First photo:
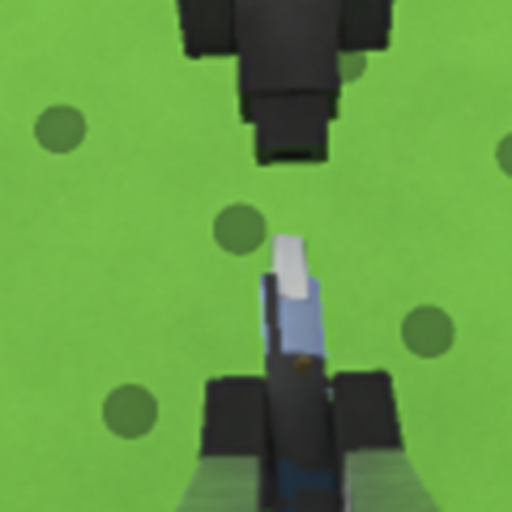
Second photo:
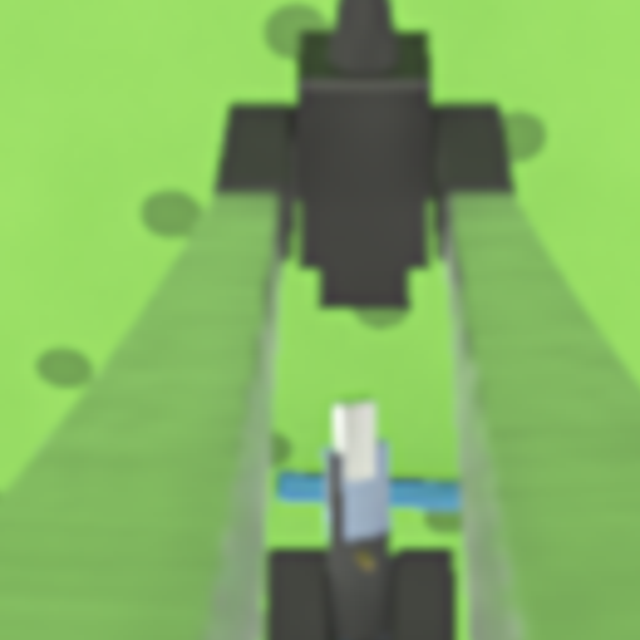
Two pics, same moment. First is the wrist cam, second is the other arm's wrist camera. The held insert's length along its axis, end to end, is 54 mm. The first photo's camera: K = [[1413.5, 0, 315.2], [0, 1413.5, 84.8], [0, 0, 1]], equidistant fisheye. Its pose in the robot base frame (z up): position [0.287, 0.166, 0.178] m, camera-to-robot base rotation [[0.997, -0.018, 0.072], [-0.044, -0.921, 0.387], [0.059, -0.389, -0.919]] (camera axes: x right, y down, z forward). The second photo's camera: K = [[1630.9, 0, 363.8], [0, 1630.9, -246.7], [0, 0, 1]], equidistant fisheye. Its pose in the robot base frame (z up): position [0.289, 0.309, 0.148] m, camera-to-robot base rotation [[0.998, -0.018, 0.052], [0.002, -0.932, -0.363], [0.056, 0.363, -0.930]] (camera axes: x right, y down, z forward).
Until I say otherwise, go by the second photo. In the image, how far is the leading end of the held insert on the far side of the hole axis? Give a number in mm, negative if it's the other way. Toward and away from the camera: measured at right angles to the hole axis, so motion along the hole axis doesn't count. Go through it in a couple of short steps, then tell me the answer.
The second photo: tip at [354, 400], hole at [364, 292]
The first photo: tip at [287, 241], hole at [291, 155]
Let g be the gap along the axis, d the offset away from the second photo's camera, and s the offset to the right in the second photo
s ≈ -0.9 mm
In the second photo it looks 9.8 mm out along the axis: 0.79 g - 0.62 d = 9.8
In the first photo it looks 8.7 mm out along the axis: 0.93 g + 0.37 d = 8.7
Solving: g = 10.4 mm, d = -2.6 mm
So: -2.6
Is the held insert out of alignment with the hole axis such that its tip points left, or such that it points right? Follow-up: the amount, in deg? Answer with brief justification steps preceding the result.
Tip at [354, 400]
20 mm back along its center line: [360, 588]
If it were straight, that would be at [355, 549]
The difference has a component of 5.2 px right
At about 10.62 px/mm, that's 5.2 / 10.62 = 0.5 mm
Its back end leans asin(0.5 / 20) = 1° that way, so its tip points left
So: Left, 1°
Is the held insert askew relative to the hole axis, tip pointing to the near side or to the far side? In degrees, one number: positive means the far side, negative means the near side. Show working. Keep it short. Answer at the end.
Tip at [354, 400]
20 mm back along its center line: [360, 588]
If it were straight, that would be at [355, 549]
The difference has a component of 44.9 px to the near side
At about 7.56 px/mm, that's 44.9 / 7.56 = 5.9 mm
Its back end leans asin(5.9 / 20) = 17° that way, so its tip points to the far side
So: 17
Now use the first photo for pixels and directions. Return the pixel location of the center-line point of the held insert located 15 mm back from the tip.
[296, 369]
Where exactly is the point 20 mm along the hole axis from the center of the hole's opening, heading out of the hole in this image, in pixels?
[299, 339]
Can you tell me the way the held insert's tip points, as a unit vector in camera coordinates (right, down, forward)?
[-0.07, -0.74, 0.67]
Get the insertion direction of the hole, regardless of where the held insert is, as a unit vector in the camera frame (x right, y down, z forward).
[-0.05, -0.91, 0.42]
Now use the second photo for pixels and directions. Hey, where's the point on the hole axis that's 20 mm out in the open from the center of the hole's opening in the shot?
[364, 456]
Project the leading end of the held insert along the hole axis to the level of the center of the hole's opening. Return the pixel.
[354, 311]
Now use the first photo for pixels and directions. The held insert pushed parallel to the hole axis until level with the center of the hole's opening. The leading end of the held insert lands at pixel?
[283, 146]
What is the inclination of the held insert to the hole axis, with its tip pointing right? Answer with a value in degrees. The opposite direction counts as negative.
-1
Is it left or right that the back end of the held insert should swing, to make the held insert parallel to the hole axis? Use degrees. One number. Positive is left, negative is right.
1
